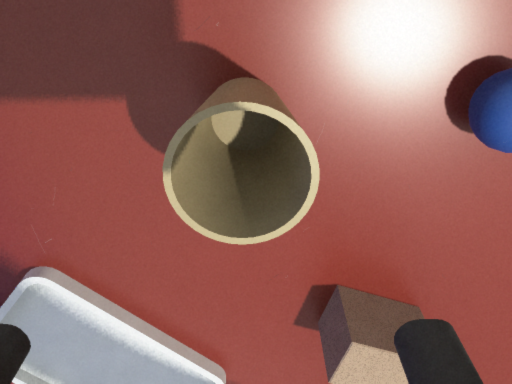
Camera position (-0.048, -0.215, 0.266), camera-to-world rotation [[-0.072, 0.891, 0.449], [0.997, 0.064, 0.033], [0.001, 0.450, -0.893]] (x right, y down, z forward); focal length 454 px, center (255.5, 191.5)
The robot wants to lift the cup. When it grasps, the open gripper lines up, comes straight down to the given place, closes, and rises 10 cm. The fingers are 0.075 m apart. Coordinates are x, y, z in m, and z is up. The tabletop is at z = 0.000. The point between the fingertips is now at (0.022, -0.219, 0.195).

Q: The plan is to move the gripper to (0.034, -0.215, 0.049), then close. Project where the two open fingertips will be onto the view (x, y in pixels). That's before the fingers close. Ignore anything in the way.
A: (170, 144) and (318, 142)

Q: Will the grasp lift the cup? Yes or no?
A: Yes

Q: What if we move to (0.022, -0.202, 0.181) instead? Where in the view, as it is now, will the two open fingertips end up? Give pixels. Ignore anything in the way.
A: (128, 298) and (445, 295)

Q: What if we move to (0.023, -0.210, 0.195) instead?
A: (75, 341) and (432, 337)
